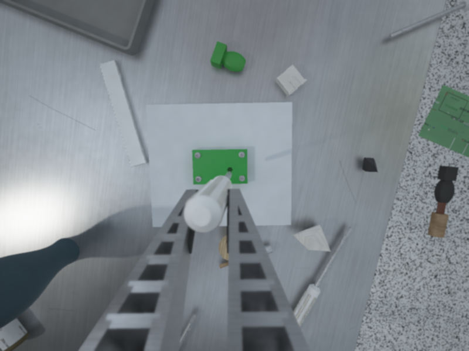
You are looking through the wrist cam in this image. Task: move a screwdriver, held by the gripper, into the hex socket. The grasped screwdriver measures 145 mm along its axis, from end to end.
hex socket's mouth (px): (229, 169)
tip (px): (229, 173)
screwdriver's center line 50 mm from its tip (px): (224, 180)
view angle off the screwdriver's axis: 6.6°
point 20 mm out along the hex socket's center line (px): (229, 171)
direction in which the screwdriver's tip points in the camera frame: [0.05, -0.12, 0.99]
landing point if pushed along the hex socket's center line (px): (230, 171)
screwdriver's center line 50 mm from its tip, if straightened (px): (228, 180)
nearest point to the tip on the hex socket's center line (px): (229, 172)

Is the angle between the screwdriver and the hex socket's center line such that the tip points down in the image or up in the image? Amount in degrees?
0.0°

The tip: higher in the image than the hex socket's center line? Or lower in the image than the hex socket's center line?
lower

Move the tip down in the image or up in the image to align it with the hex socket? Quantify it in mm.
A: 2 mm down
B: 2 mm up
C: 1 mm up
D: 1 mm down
B

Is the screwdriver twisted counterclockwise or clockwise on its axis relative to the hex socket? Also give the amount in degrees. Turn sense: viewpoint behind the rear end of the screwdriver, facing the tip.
Unclear from this view: probably between 13.0° counterclockwise and 61.0° counterclockwise. I'd look again from closer, or from another side.

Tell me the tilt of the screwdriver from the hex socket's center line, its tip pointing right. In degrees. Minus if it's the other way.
2.6

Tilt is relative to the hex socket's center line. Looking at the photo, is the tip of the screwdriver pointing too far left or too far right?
It's pointing too far right.
